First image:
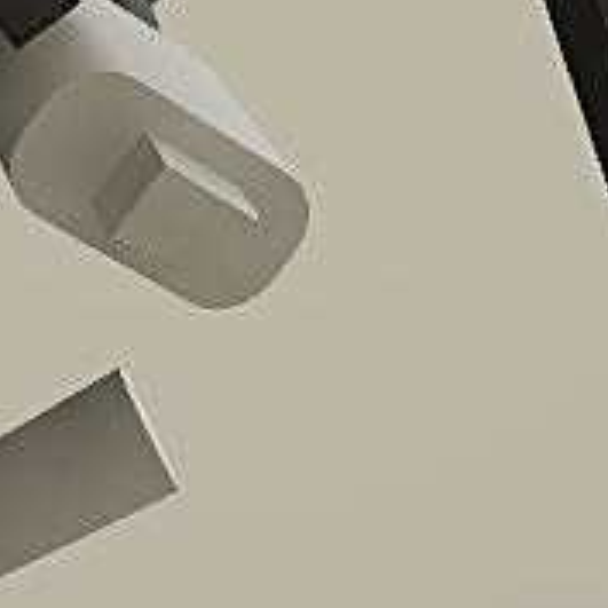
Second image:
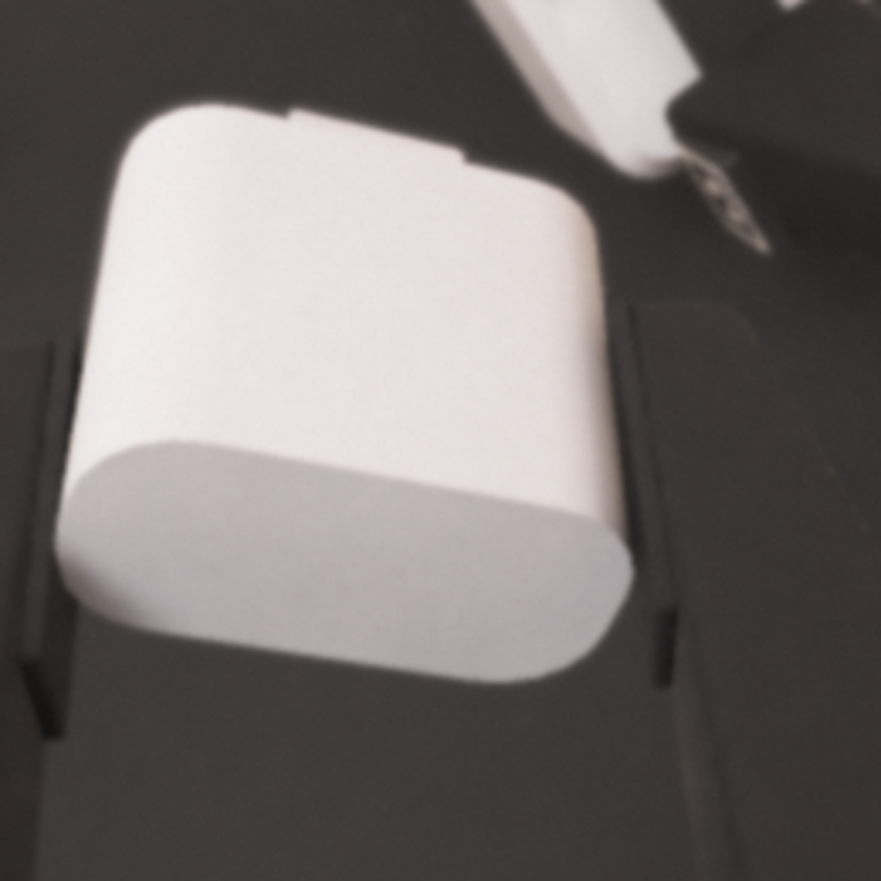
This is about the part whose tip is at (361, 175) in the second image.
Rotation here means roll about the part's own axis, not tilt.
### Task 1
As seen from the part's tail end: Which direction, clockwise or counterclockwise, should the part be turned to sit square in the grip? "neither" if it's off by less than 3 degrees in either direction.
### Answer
counterclockwise
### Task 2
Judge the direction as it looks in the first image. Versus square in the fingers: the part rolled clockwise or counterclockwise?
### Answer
counterclockwise
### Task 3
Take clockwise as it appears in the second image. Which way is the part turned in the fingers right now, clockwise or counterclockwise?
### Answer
clockwise
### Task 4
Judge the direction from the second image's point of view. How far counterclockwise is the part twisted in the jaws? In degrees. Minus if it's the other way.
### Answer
-19
